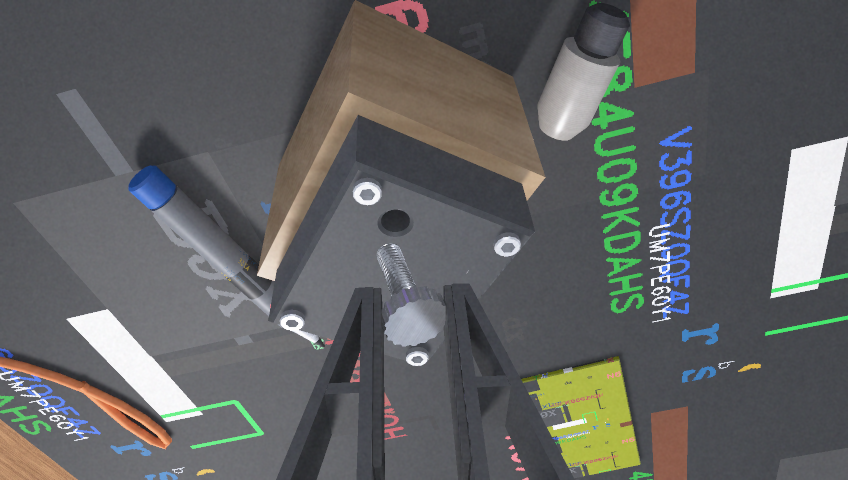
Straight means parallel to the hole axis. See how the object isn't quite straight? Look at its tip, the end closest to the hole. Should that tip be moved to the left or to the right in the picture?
Right

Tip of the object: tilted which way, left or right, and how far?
14° to the left

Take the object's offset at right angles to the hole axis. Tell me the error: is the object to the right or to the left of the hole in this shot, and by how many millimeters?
To the left, 2 millimeters
